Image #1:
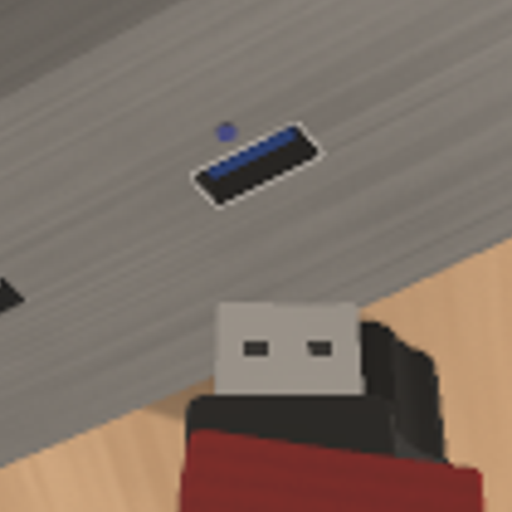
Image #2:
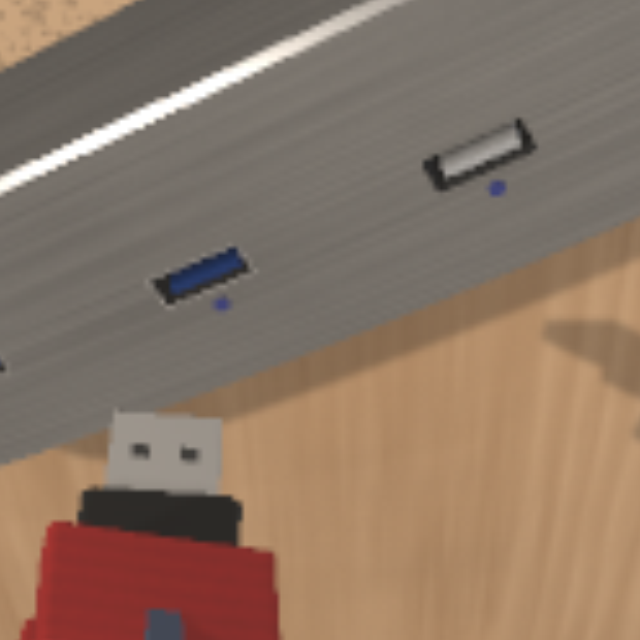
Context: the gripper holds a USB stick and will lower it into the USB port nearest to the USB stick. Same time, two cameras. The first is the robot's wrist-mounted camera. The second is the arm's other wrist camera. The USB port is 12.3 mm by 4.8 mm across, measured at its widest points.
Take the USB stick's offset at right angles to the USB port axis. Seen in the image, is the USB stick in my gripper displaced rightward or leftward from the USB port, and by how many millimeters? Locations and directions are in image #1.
Rightward, 3 mm
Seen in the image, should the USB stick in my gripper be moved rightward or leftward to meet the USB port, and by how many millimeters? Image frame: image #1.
Leftward, 3 mm
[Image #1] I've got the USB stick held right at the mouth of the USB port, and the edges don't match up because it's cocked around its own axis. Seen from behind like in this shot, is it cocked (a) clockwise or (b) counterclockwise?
a
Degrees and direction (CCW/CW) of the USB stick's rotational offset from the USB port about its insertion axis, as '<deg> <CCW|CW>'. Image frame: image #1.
34 CW
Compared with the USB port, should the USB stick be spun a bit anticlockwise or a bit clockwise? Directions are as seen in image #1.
anticlockwise
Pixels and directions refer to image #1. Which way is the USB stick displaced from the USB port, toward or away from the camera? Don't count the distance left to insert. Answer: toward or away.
toward
